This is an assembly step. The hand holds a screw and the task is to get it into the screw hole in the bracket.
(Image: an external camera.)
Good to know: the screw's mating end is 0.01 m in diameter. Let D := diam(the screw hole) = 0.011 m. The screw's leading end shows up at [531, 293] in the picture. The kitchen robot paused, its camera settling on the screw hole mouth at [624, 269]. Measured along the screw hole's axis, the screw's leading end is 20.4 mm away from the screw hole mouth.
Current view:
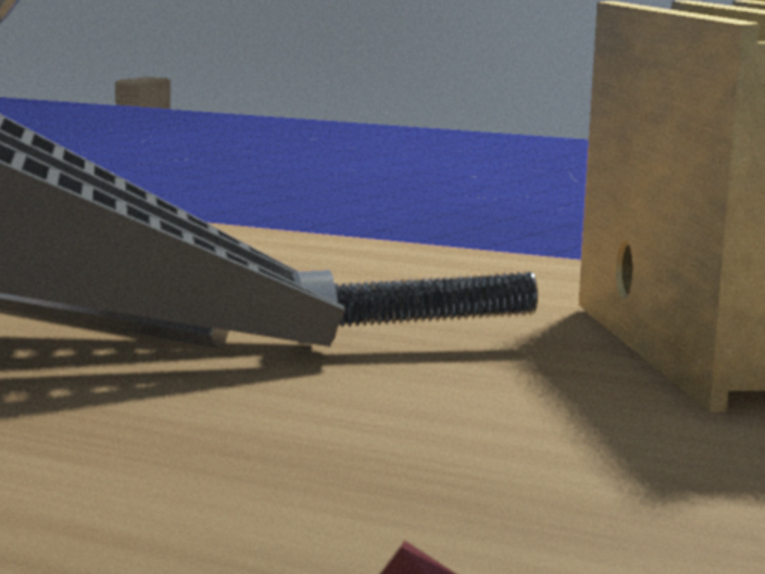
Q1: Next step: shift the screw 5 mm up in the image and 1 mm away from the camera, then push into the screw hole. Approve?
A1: No. Tilt the screw's tail end 3 degrees up in the image and 4 degrees away from the camera, pivoting on its tip. Then make that move, and push it straight in.

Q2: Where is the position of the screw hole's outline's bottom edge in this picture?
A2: [623, 294]

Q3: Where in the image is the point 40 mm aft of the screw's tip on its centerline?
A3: [350, 304]

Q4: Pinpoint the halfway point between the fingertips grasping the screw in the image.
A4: [331, 317]

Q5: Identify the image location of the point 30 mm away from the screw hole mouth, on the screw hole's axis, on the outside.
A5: [486, 270]

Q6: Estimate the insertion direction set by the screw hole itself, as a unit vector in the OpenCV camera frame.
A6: [1.00, -0.01, 0.00]

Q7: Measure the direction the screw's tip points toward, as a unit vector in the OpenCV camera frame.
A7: [1.00, -0.07, 0.07]

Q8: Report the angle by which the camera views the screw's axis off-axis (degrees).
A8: 73 degrees

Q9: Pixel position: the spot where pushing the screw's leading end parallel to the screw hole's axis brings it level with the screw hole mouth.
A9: [625, 292]

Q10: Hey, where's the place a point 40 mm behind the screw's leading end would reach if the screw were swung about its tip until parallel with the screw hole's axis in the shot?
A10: [348, 295]
